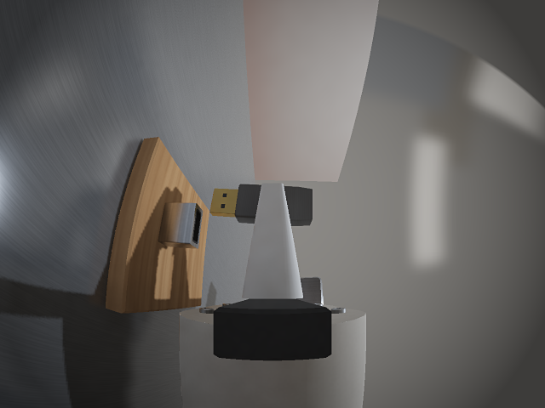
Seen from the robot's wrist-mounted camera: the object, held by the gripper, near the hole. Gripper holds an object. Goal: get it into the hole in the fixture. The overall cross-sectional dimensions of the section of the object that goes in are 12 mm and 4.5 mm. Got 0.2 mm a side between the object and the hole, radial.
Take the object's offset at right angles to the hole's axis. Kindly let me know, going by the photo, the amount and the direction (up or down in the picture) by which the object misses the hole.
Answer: Up, 10.7 mm
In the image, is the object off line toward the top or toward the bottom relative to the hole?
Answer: Toward the top
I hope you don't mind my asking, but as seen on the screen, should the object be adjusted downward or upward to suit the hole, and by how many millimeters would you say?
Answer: Downward, 10.7 mm
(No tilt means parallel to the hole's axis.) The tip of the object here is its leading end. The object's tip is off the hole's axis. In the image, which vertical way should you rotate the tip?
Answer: Down
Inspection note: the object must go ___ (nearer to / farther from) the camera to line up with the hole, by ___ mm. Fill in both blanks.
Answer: Nearer to, 12.1 mm
